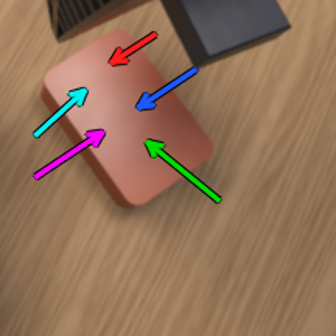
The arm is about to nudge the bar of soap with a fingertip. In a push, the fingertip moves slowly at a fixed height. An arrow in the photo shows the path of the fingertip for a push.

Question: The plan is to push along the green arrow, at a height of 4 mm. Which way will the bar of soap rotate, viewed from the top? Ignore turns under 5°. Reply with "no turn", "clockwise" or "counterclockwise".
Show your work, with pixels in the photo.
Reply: The push goes from (218, 199) to (148, 142).
In the photo, it goes mostly left.
The center of mass is at (121, 119). Projected to the push's height, it's at (118, 122).
The push's line passes through the center of mass.
Pushing left, through the center of mass, slides it with almost no turn.
Answer: no turn
